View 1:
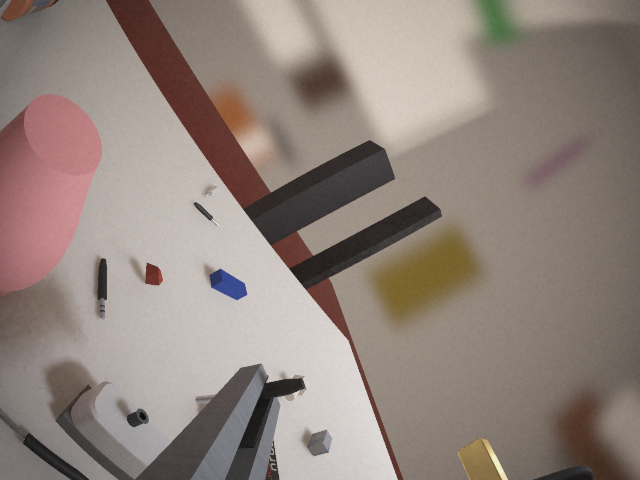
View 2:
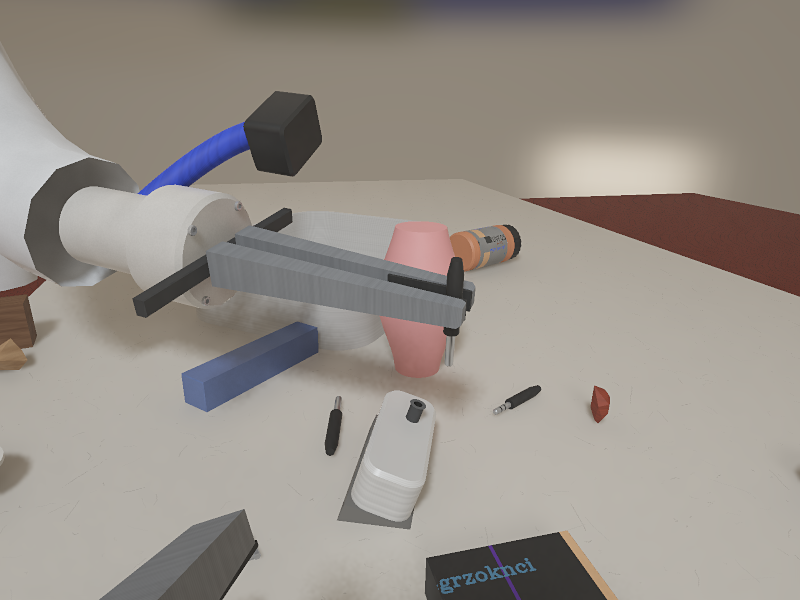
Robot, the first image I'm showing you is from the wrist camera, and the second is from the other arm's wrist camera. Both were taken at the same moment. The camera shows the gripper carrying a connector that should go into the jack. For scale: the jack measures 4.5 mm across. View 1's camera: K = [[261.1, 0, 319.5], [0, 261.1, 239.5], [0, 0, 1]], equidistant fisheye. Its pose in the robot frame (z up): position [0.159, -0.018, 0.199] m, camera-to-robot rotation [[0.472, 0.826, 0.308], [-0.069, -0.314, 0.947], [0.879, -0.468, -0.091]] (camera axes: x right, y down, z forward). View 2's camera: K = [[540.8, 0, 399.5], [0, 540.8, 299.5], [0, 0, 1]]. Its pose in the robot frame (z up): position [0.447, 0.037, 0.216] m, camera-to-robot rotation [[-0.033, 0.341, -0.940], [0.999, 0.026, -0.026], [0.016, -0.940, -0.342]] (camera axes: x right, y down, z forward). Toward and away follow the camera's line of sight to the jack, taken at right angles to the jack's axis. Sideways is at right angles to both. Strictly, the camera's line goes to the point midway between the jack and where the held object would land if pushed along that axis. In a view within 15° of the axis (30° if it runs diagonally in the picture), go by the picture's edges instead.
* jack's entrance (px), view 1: (142, 416)
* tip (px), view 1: (196, 400)
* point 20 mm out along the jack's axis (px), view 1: (169, 403)
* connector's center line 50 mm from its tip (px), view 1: (294, 385)
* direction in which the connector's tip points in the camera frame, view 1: [-0.95, 0.31, 0.03]
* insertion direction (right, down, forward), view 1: [-0.83, 0.51, -0.21]
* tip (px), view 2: (448, 364)
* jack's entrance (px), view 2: (418, 404)
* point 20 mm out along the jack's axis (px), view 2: (431, 370)
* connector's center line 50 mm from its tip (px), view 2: (456, 267)
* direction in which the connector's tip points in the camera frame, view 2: [-0.02, 0.86, 0.51]
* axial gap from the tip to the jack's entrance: 29.9 mm
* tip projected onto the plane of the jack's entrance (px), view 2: (427, 416)
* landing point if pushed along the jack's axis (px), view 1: (155, 419)
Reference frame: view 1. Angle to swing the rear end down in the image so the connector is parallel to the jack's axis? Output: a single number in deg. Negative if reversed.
-16
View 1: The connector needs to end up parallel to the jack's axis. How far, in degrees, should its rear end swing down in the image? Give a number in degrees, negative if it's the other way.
-16
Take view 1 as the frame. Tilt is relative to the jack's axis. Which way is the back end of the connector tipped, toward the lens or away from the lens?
Toward the lens
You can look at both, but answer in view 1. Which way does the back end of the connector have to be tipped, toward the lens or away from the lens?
Away from the lens
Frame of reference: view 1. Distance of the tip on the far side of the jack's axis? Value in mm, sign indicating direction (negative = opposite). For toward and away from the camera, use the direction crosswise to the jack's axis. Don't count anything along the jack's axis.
8.6
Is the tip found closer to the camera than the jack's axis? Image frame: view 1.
no
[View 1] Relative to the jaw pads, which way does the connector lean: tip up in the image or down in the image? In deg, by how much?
0 degrees
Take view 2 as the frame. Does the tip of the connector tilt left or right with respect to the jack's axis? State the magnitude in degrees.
right, 14 degrees
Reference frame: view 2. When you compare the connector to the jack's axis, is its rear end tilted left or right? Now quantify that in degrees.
left, 14 degrees
